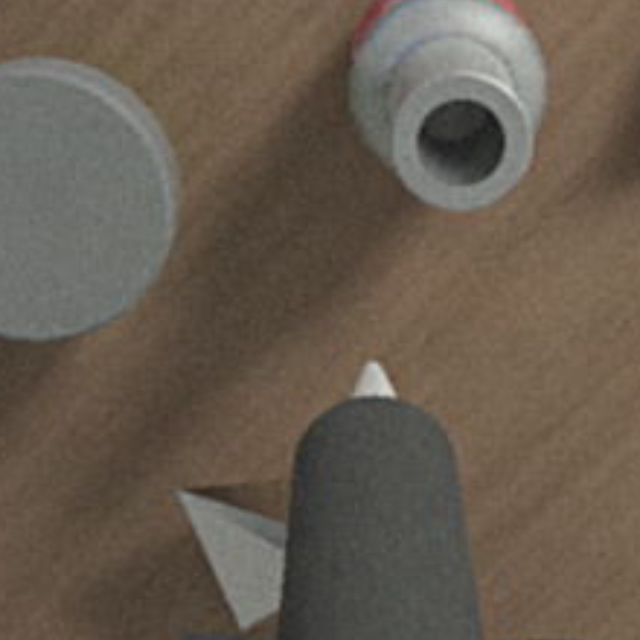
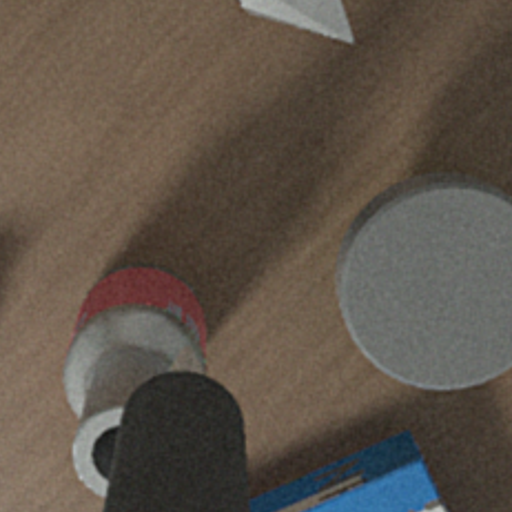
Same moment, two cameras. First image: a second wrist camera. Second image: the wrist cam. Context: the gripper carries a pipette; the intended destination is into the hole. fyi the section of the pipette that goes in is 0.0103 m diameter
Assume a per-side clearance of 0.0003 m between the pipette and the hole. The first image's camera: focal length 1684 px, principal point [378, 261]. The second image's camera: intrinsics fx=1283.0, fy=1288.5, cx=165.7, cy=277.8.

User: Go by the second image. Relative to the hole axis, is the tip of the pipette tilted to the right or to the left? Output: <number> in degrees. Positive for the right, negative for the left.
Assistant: 1

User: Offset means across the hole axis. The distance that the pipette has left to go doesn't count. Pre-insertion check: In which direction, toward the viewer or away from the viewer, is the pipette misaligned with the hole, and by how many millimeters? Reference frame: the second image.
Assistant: Toward the viewer, 24.5 mm

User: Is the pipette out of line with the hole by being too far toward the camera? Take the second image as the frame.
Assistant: Yes
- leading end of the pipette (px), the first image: [372, 370]
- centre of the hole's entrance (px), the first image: [461, 143]
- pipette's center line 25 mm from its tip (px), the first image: [374, 449]
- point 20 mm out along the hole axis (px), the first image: [469, 178]
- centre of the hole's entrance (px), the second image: [123, 455]
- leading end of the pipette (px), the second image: [187, 352]
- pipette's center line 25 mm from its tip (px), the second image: [183, 413]
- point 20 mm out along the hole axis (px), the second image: [116, 506]
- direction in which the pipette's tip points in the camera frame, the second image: [0.04, -0.26, 0.96]
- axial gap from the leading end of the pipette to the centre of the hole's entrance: 16.2 mm
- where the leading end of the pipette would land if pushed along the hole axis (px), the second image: [187, 321]
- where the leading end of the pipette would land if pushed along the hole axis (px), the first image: [372, 328]

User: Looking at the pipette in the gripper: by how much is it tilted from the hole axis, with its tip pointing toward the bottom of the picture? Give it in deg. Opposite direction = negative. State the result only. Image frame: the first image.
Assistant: 0
